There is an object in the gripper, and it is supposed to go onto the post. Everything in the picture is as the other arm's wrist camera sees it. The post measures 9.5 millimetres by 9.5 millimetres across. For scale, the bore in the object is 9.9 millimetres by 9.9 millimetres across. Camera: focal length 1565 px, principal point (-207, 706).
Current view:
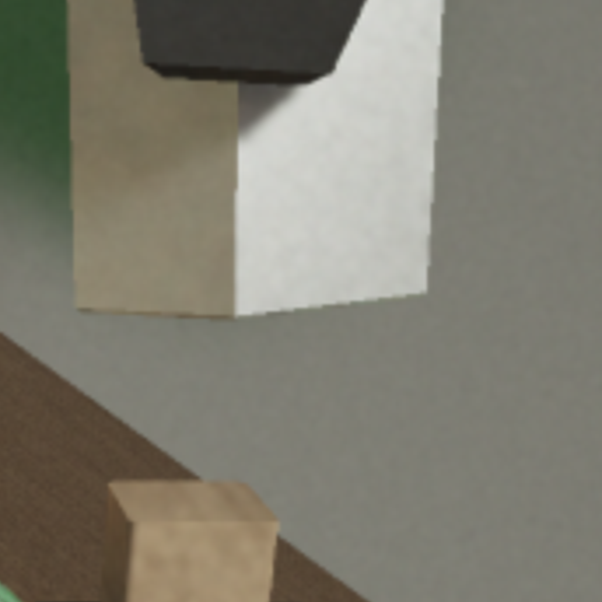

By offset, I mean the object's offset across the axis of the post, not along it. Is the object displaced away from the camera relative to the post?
No
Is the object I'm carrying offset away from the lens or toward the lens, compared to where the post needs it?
It's offset toward the lens.
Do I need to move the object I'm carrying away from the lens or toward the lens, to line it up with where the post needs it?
I need to move it away from the lens.
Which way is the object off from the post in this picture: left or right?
right
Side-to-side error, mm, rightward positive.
2.4 mm
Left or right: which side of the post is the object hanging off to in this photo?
right
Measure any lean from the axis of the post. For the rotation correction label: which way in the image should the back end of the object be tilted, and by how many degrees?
Right, 5°
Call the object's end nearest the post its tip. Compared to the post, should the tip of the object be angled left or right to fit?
Left.
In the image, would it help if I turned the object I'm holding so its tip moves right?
No
